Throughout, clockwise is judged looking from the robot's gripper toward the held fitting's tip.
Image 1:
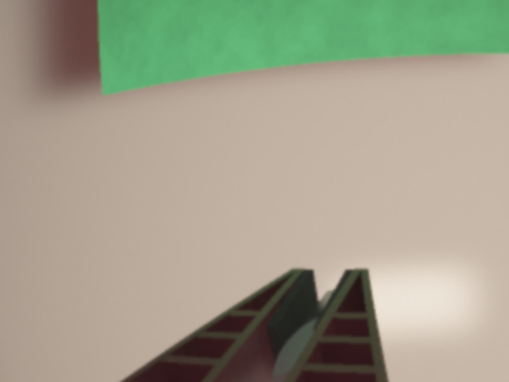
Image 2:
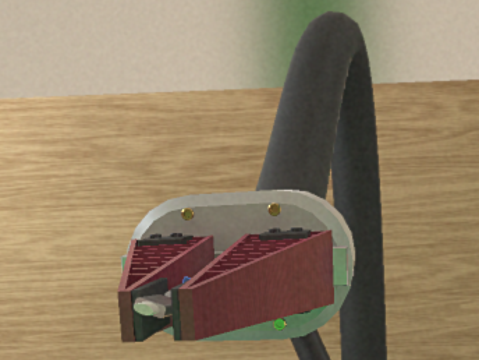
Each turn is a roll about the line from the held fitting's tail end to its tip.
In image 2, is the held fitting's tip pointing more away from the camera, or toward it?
Toward

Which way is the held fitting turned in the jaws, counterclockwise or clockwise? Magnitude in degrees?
Counterclockwise, 19 degrees

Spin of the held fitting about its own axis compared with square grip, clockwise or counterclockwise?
Counterclockwise

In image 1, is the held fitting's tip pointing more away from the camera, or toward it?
Away
